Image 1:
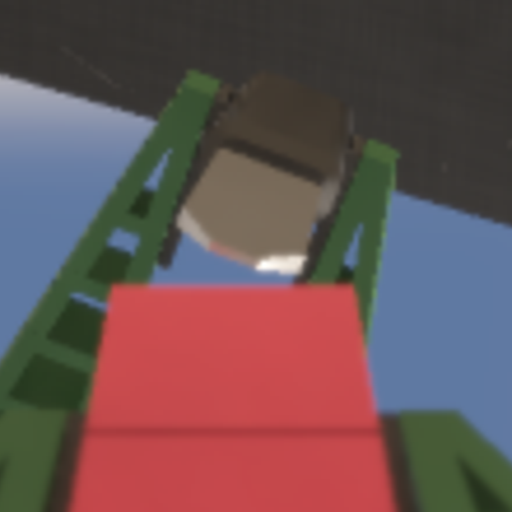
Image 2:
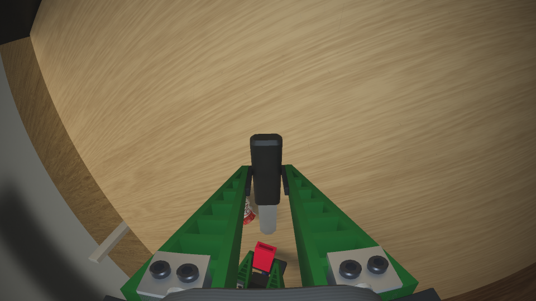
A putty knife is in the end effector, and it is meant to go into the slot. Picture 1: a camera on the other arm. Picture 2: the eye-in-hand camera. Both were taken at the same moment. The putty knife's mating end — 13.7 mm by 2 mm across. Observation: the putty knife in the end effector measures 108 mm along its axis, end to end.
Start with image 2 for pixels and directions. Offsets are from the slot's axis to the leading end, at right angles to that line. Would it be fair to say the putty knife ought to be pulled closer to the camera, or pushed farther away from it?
pushed
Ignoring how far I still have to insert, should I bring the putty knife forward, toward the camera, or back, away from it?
I should bring it back.
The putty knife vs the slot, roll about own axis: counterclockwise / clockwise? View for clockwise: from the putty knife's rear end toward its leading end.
Counterclockwise
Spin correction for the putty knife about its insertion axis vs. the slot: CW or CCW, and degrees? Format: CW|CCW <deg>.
CW 20
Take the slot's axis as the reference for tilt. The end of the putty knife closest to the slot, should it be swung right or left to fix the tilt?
It should be swung left.
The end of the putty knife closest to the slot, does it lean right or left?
It leans right.
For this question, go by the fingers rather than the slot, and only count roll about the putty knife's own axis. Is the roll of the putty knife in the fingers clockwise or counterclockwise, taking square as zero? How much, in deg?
0°
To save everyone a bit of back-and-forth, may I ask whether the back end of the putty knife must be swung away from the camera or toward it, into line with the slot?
Away
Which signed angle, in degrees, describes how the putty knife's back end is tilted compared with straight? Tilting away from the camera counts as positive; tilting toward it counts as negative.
-5°
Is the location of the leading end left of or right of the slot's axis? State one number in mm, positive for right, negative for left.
-1
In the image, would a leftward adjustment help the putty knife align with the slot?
No
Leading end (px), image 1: (234, 255)
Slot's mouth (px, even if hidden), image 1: (232, 332)
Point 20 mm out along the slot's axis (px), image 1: (232, 260)
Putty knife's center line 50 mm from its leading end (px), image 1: (268, 174)
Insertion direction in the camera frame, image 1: [0.00, 0.32, -0.95]
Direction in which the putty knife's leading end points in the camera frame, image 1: [-0.09, 0.22, -0.97]
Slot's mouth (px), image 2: (266, 247)
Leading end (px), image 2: (268, 234)
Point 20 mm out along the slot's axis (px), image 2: (268, 237)
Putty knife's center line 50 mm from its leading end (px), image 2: (267, 201)
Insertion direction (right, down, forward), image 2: [-0.10, 0.79, 0.60]
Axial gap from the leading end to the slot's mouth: 30 mm
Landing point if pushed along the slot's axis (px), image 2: (265, 249)
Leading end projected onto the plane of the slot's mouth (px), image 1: (234, 362)
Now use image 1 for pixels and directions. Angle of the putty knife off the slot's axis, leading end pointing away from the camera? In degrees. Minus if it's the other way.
-6
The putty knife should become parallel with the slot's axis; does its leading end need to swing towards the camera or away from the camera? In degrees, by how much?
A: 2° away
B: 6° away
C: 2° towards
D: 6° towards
B
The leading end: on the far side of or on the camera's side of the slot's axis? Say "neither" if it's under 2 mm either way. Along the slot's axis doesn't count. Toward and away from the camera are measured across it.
Far side
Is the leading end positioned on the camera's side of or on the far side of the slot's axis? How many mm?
Far side, 3 mm
